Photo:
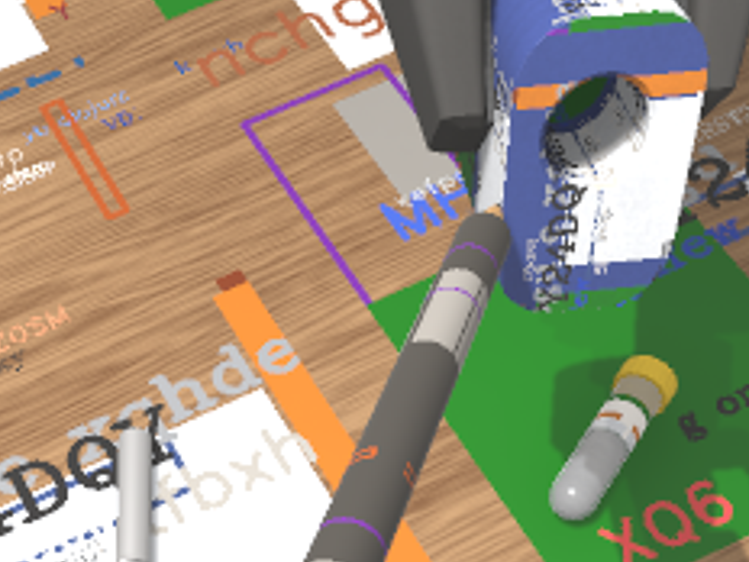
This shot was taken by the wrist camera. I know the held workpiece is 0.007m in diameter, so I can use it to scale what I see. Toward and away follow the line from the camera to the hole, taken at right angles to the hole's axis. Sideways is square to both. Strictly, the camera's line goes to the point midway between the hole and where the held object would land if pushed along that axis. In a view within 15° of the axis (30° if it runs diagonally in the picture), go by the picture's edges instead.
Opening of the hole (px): (597, 135)
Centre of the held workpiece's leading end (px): (498, 205)
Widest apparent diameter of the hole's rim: 120 px
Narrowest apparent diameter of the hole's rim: 94 px
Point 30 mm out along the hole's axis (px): (660, 248)
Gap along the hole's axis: 1.5 mm
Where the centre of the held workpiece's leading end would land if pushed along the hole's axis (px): (496, 200)

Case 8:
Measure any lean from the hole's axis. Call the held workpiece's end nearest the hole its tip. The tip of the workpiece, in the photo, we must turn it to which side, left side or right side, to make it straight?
left

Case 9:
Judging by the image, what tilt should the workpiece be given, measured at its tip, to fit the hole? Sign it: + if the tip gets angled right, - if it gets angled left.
-18°

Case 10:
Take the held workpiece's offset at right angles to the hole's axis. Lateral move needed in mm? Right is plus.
14.3 mm

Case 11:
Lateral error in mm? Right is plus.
-14.3 mm
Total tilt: 21°
